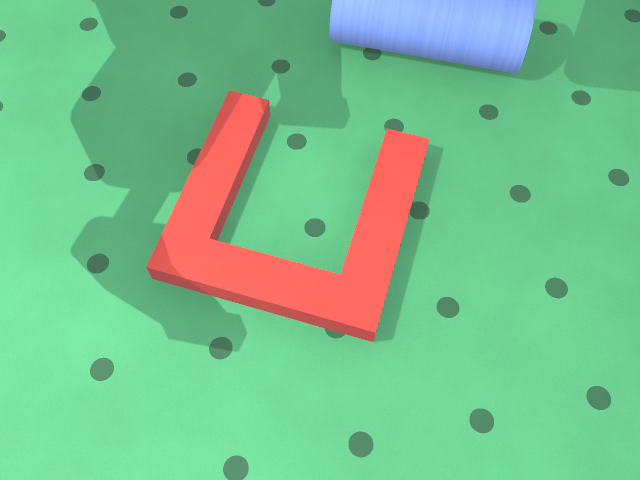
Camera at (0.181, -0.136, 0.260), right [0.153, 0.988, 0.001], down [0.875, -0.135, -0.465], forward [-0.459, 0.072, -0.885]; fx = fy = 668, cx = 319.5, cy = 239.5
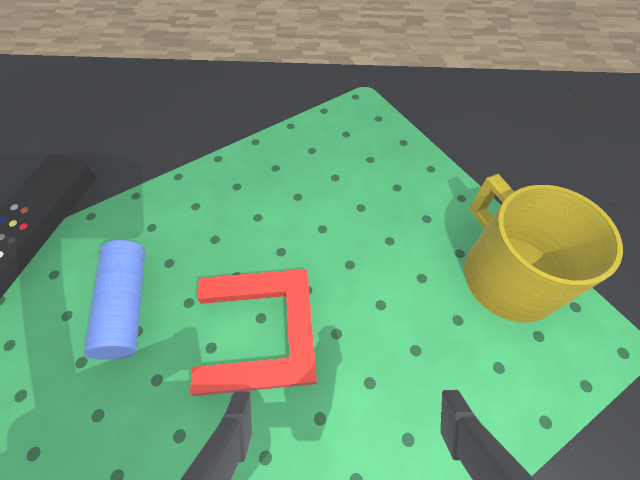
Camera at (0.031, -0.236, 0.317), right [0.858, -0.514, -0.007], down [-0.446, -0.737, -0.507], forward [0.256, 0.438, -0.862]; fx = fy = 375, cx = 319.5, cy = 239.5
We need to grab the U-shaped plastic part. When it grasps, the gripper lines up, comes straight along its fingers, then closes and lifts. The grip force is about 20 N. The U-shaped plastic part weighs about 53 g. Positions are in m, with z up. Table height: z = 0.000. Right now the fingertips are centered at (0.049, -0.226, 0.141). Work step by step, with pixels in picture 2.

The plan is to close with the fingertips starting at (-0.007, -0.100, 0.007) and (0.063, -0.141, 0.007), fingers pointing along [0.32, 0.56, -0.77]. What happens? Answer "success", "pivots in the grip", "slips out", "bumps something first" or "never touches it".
Open fingertips: (201, 327) and (297, 325)
Their height above the table: 0.007 m
Way in: a finger hits the U-shaped plastic part at (304, 343).
Answer: bumps something first
